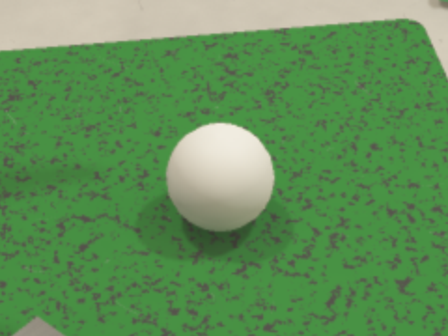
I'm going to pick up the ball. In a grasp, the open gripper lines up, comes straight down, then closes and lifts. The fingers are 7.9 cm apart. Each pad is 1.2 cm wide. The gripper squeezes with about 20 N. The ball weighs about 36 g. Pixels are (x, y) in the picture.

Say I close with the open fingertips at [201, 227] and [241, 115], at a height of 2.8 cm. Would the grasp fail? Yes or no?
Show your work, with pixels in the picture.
Way in: clear.
The fingers overlap it by 2.0 cm from their tips.
Width at the pads: 4.7 cm
Once gripped, the pads press on it about 10° from head-on.
Weight: about 36 g
Center of mass: [220, 177], 0.1 cm horizontally from the middle of where it's gripped
The pads can hold that.
Answer: No
